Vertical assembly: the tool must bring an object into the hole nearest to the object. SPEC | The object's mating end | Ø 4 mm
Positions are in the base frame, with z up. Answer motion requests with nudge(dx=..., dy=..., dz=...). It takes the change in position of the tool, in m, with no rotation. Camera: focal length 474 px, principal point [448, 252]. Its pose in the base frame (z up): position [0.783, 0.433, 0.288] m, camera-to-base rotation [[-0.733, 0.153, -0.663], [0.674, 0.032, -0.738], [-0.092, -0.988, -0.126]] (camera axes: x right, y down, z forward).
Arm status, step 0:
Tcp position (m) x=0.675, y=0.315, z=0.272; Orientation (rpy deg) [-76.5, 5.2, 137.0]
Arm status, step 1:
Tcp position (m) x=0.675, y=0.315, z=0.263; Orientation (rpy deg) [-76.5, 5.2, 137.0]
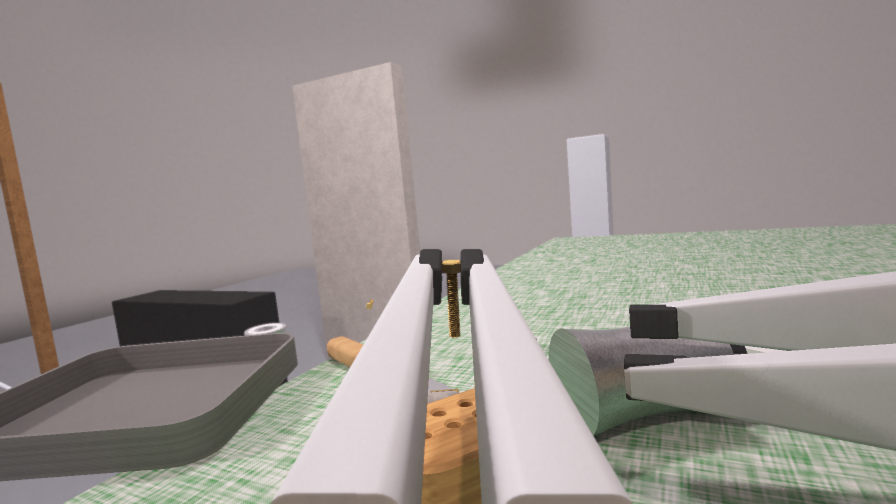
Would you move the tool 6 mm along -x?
nudge(dx=-0.006, dy=0.000, dz=0.000)
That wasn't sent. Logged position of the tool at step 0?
x=0.675, y=0.315, z=0.272
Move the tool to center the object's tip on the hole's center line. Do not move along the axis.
nudge(dx=-0.001, dy=0.001, dz=0.000)
